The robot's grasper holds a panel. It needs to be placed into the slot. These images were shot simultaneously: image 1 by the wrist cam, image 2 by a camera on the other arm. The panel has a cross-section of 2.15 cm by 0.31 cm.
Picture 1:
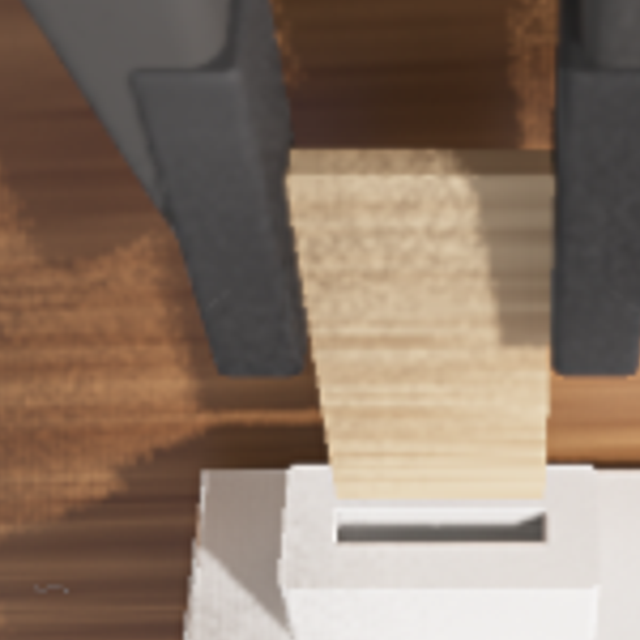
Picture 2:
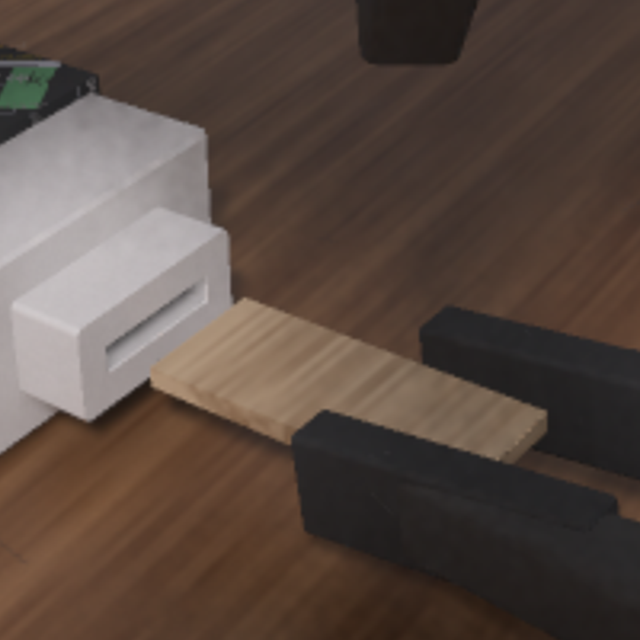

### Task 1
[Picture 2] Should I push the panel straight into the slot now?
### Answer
Yes. It's lined up and straight, so slide it straight in.
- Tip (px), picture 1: [440, 488]
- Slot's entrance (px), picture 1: [440, 525]
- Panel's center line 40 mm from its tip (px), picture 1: [425, 236]
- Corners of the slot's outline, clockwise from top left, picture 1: [337, 509], [544, 509], [545, 541], [335, 541]
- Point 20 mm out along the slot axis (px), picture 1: [433, 419]
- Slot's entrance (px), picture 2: [158, 323]
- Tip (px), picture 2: [198, 340]
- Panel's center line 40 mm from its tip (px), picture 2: [441, 438]
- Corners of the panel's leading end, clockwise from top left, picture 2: [149, 366], [243, 297], [244, 315], [150, 385]
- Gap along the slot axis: 7.4 mm
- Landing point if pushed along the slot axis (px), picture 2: [157, 324]
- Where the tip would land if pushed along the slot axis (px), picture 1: [443, 525]
